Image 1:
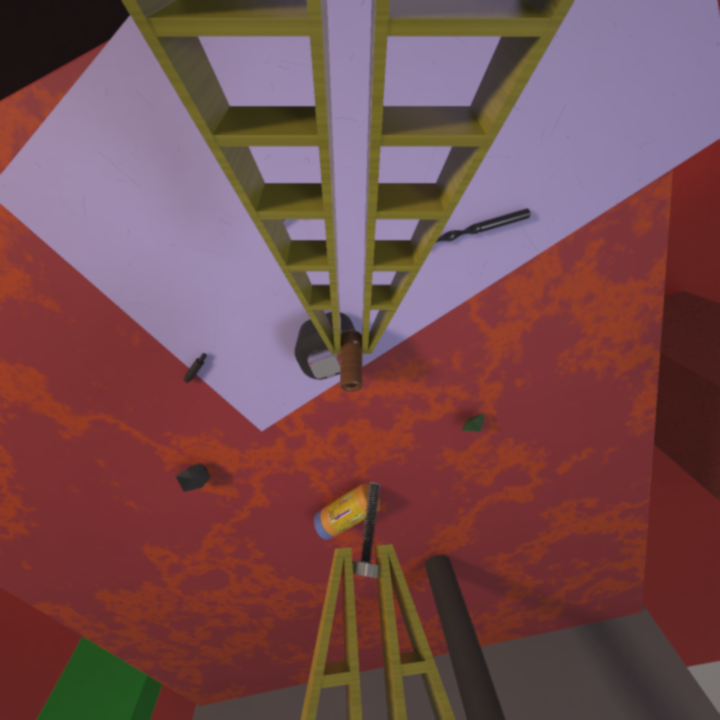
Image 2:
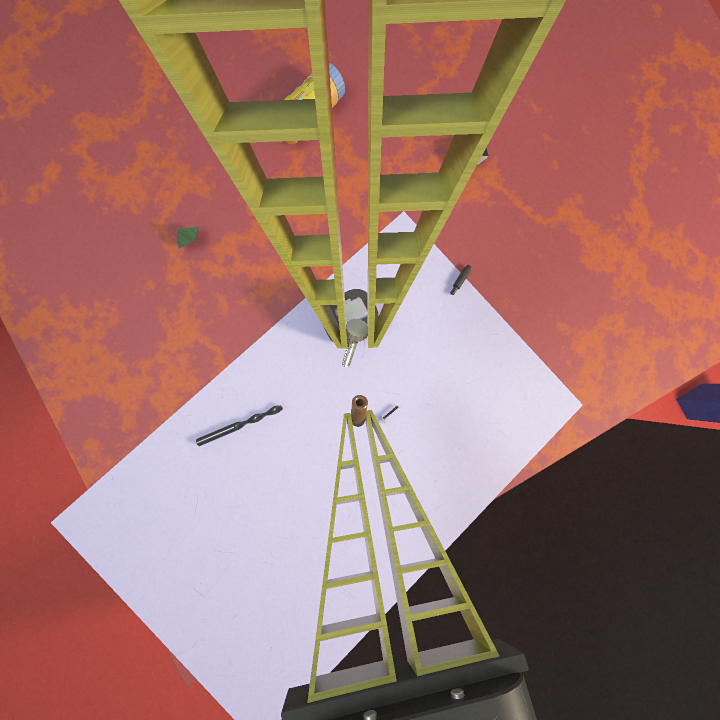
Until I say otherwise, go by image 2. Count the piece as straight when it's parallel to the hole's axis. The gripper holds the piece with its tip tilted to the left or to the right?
The tip is tilted to the left.

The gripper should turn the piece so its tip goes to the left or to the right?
So the tip goes to the right.

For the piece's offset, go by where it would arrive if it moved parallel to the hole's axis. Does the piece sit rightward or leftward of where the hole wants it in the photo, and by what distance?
Leftward, 8 mm

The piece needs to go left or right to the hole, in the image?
Right
